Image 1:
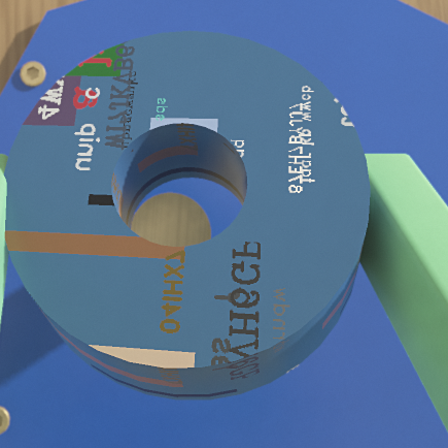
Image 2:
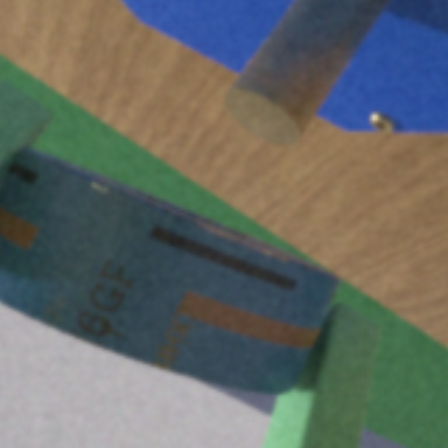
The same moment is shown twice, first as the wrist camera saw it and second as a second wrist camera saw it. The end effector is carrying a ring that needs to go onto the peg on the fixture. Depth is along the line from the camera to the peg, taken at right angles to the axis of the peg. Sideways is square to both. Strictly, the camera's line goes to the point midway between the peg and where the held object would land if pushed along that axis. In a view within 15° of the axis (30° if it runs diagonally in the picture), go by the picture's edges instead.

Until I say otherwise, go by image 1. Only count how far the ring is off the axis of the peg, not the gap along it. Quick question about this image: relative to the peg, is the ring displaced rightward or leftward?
It's displaced rightward.
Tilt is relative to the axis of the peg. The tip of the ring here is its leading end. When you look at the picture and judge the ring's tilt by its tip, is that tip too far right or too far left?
The tip is too far right.
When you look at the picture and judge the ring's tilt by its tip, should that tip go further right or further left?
The tip should go further left.
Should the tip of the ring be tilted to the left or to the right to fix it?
The tip should be tilted to the left.
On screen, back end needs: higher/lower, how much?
Lower, 19°
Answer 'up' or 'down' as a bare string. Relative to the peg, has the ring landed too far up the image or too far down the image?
down
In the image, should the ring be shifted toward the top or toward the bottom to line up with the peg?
Toward the top
